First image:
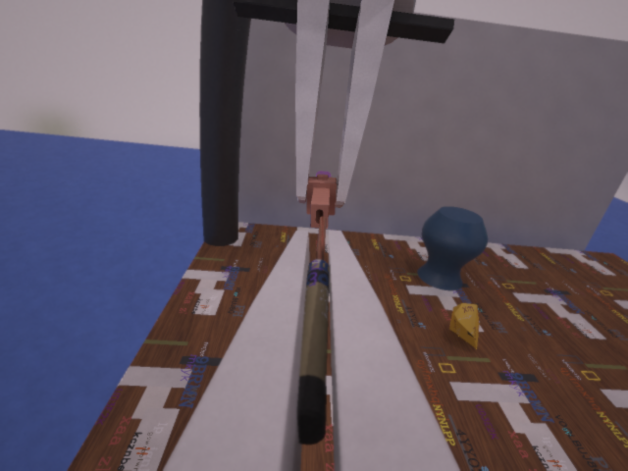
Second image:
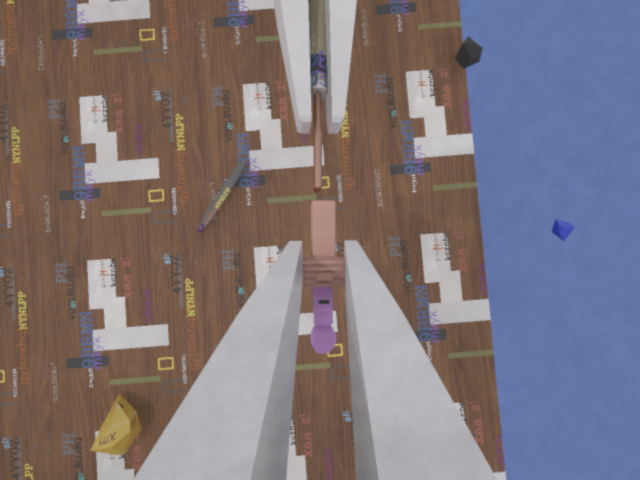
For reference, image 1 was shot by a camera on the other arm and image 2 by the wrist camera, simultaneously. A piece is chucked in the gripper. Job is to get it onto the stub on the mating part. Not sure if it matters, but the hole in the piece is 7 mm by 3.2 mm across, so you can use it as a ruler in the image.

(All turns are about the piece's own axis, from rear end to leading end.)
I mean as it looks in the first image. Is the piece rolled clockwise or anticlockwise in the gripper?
anticlockwise

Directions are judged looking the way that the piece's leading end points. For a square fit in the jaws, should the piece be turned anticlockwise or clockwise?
anticlockwise
